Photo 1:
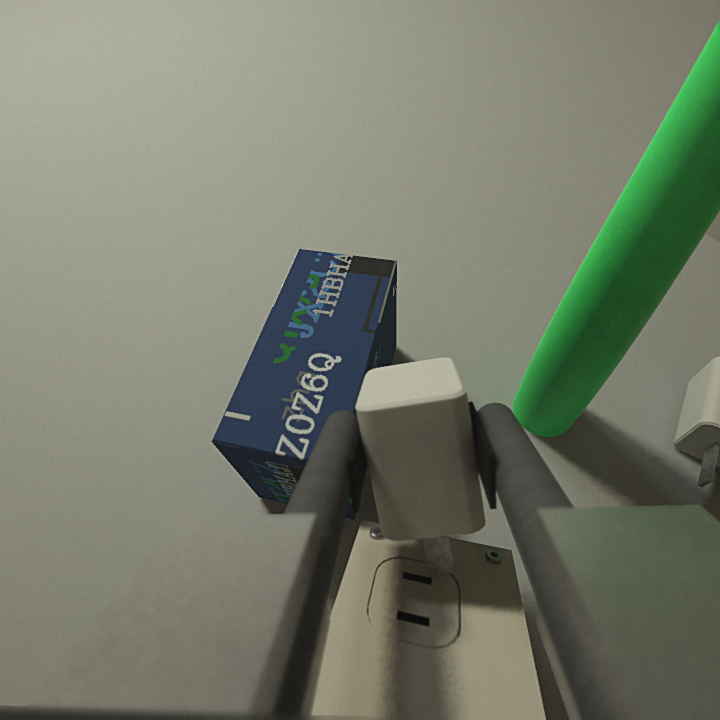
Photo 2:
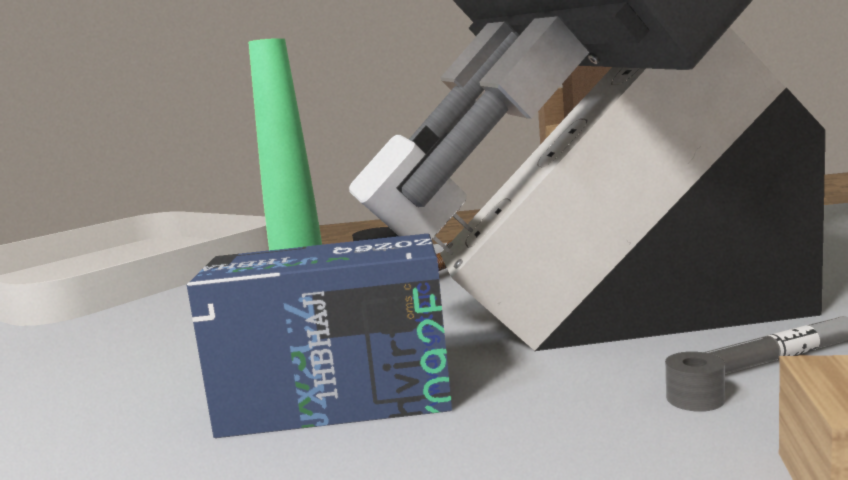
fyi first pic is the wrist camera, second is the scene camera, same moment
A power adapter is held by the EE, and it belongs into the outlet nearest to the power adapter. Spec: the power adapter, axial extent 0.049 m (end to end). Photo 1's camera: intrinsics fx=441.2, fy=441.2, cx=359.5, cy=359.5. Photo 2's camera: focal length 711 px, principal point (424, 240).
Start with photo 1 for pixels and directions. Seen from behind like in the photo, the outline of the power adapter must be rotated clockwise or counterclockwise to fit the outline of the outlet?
clockwise
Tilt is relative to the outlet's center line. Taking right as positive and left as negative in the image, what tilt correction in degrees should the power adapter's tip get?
-16°
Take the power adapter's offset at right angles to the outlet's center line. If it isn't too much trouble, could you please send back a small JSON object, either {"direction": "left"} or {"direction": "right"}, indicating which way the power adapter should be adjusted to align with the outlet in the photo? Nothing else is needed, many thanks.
{"direction": "left"}
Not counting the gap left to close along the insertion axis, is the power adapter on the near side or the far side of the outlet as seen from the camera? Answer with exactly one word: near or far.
far
